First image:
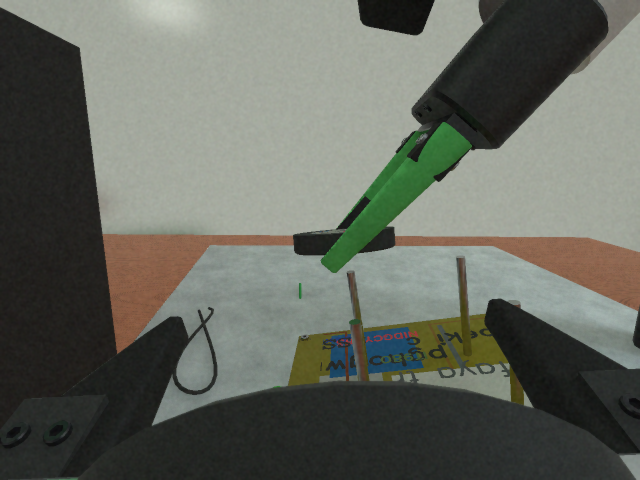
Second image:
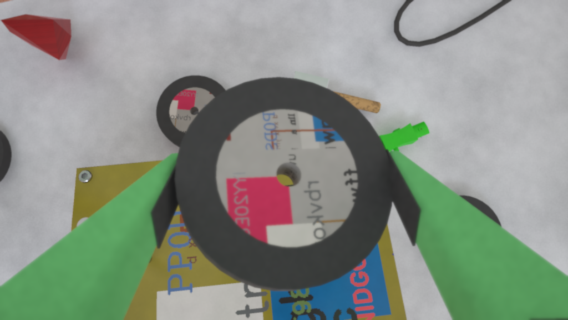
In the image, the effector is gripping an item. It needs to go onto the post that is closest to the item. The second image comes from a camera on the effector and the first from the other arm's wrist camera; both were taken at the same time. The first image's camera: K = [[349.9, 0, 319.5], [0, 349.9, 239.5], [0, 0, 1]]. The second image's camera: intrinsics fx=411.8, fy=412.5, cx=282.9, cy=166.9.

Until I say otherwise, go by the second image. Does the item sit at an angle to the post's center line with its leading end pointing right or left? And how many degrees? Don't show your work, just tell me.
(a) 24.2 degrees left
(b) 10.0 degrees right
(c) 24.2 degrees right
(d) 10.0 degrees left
d
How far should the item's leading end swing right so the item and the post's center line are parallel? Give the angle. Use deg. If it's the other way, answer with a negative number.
10.0
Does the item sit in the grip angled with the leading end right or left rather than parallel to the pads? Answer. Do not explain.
Left
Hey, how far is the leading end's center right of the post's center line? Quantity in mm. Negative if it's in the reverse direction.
-1.8
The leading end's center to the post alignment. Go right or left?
Right
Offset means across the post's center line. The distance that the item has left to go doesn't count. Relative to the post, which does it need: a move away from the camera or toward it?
toward
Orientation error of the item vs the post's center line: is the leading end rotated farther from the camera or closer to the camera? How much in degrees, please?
Farther, 2.8 degrees
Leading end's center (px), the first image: [344, 248]
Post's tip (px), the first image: [350, 271]
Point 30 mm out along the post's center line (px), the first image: [343, 222]
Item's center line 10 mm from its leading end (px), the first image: [343, 231]
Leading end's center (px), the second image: [281, 185]
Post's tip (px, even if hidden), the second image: [287, 204]
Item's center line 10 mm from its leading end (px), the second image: [288, 175]
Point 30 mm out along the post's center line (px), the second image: [289, 170]
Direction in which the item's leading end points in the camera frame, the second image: [-0.18, 0.32, 0.93]
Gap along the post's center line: 14.8 mm
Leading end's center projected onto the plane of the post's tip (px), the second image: [282, 201]
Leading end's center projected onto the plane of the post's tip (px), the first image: [348, 273]
